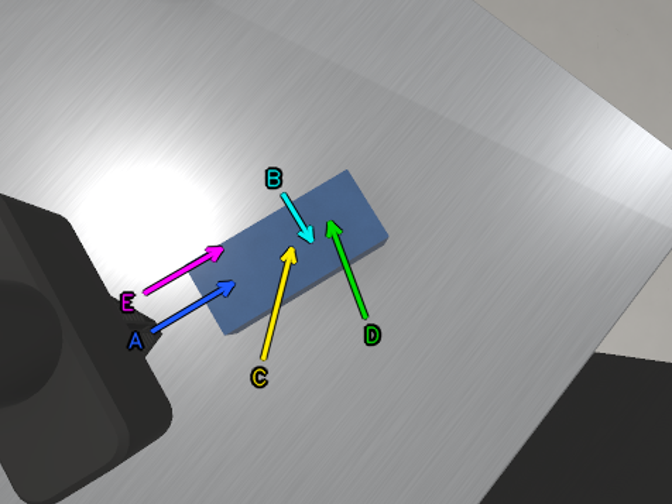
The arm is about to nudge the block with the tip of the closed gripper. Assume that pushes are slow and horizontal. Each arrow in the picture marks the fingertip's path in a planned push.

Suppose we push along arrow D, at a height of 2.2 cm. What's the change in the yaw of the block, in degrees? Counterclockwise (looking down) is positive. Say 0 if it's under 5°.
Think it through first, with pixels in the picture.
The push goes from [365, 317] to [330, 223].
In the picture, it goes mostly up.
The center of mass is at [290, 254].
The push's line passes right of the center of mass.
Pushing up, right of the center of mass, turns it counterclockwise.
Answer: 32
